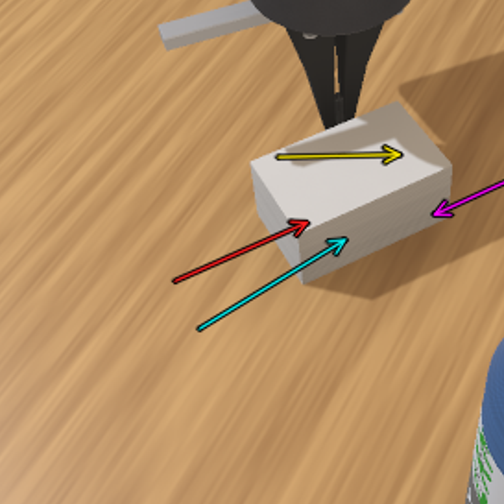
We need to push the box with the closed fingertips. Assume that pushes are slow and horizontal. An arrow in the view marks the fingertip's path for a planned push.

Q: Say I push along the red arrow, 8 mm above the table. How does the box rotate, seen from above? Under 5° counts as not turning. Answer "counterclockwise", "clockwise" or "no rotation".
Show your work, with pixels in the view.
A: The push goes from (174, 281) to (306, 222).
In the view, it goes mostly right.
The center of mass is at (351, 190). Projected to the push's height, it's at (351, 203).
The push's line passes through the center of mass.
Pushing right, through the center of mass, slides it with almost no turn.
Answer: no rotation
